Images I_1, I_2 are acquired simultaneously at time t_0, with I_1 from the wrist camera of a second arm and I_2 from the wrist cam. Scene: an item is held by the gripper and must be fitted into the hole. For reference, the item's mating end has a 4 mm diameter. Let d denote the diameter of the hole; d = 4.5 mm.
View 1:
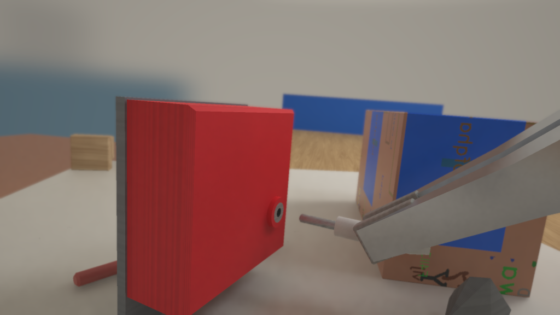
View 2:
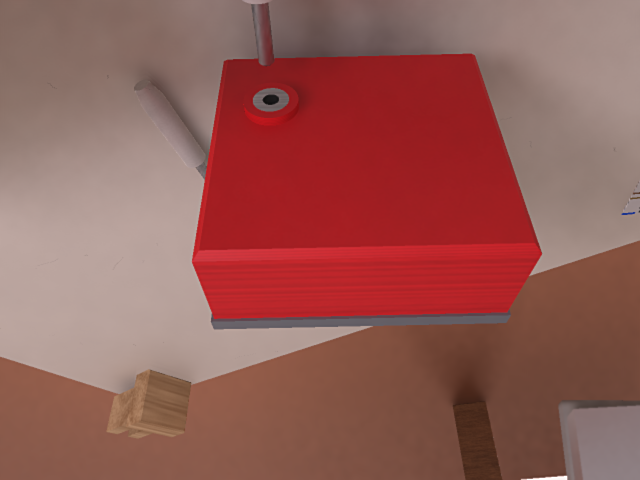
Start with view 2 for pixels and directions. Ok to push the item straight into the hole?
Yes. It's lined up and straight, so push it straight in.
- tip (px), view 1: [300, 217]
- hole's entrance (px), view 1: [278, 212]
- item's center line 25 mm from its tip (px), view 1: [352, 229]
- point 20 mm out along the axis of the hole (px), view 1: [317, 221]
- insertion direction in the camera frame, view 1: [-0.89, -0.14, 0.44]
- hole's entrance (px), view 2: [270, 99]
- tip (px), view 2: [266, 62]
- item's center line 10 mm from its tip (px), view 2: [262, 26]
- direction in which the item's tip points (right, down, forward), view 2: [0.02, 0.59, 0.80]
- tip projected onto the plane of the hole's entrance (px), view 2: [270, 99]
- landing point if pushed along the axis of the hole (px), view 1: [278, 212]
